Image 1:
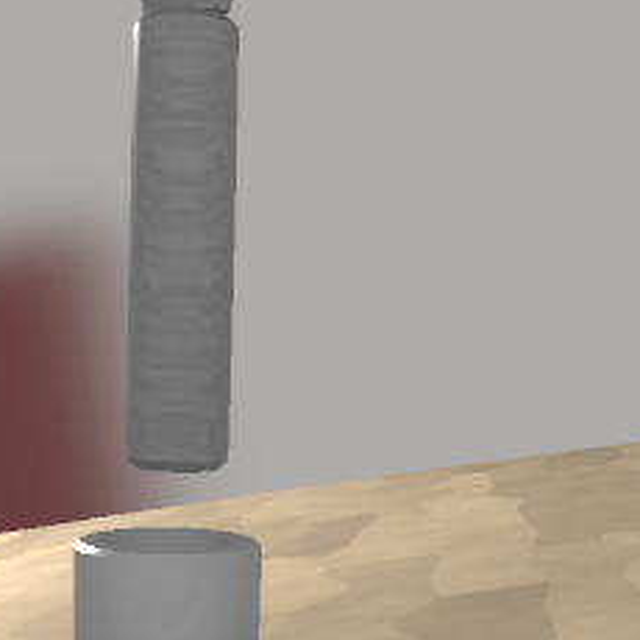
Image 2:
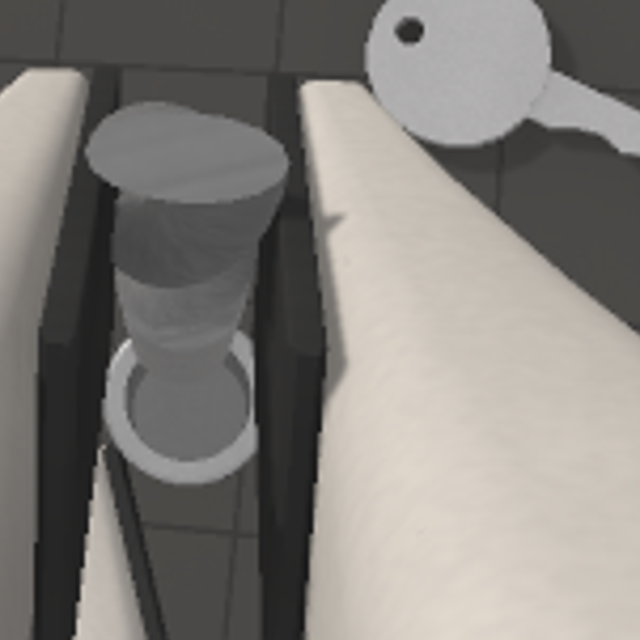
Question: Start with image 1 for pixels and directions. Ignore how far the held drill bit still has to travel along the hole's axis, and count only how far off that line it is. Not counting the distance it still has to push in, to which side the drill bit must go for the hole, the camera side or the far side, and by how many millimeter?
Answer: To the camera side, 4.4 mm.
